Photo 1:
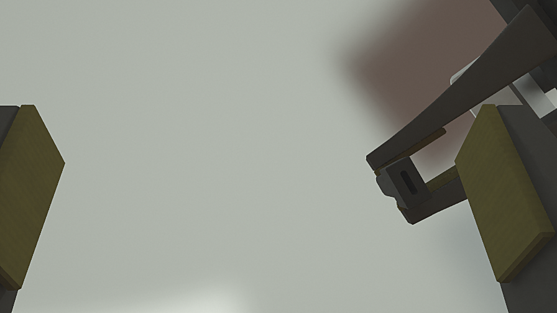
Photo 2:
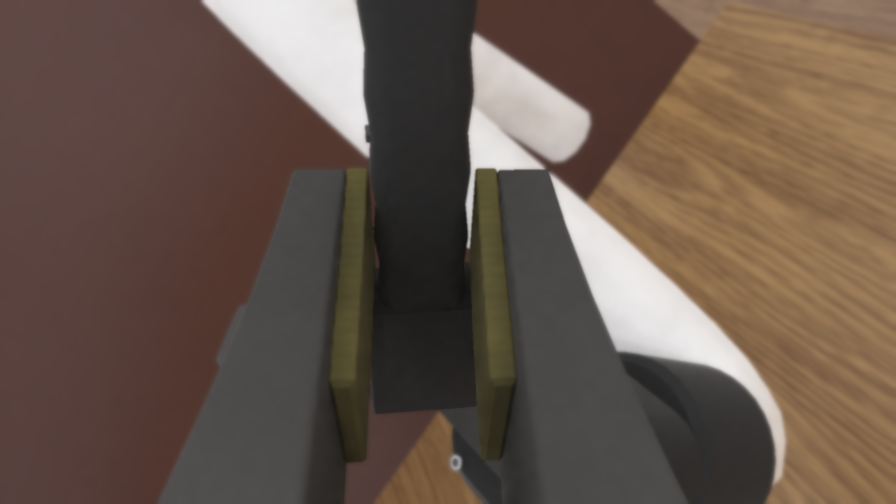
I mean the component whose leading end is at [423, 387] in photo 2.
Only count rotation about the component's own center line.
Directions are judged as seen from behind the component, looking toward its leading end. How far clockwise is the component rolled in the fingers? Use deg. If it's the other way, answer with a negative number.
-4
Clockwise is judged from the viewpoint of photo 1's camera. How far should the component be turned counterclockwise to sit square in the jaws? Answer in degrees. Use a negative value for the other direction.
+4
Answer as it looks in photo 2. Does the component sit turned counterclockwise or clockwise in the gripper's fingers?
Counterclockwise
